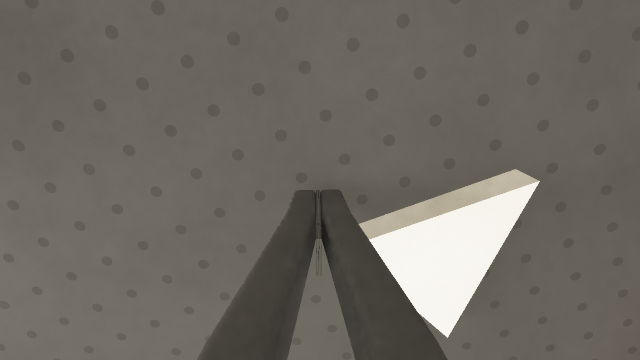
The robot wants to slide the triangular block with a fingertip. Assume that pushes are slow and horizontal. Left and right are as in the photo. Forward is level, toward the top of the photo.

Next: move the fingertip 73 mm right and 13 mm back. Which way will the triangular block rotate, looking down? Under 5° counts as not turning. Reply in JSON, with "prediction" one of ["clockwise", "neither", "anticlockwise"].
{"prediction": "clockwise"}
